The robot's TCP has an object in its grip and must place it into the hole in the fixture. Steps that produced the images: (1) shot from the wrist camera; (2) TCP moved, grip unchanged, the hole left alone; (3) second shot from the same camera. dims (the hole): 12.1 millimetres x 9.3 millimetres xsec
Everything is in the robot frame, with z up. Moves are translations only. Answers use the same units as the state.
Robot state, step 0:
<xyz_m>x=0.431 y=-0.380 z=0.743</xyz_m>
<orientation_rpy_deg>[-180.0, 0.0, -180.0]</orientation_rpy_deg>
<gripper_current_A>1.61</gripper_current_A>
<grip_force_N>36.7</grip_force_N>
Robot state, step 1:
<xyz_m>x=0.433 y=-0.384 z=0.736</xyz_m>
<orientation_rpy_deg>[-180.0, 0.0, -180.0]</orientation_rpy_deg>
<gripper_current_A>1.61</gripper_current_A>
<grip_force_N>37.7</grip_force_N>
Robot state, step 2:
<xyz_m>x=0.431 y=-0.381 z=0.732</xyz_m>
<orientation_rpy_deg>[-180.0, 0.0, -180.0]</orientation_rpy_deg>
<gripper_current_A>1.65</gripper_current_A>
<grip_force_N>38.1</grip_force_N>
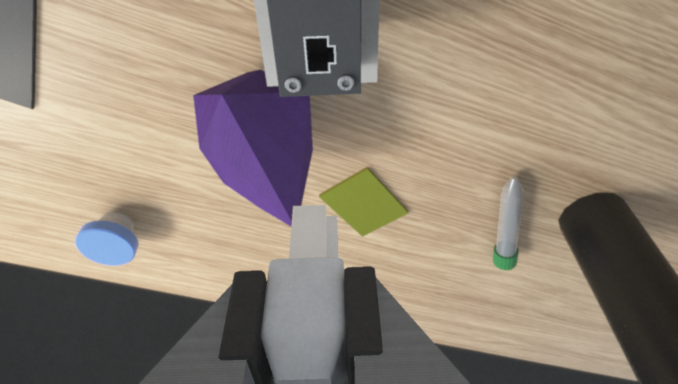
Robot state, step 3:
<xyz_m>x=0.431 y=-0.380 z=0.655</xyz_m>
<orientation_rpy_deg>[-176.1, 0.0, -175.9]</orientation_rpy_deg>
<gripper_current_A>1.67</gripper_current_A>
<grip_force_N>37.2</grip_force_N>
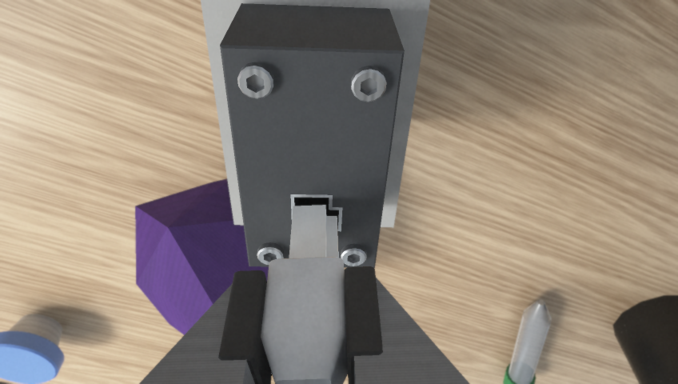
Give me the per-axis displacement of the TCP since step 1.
x=-0.002 y=0.004 z=-0.081

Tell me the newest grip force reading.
37.2 N

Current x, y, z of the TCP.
x=0.431 y=-0.380 z=0.655
